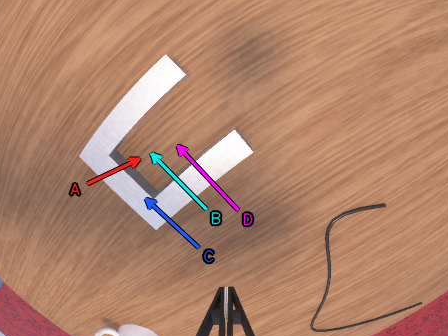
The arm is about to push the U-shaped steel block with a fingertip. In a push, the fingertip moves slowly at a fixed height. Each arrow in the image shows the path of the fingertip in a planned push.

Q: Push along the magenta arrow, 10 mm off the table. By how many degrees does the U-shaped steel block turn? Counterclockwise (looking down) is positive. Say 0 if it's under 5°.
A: 18
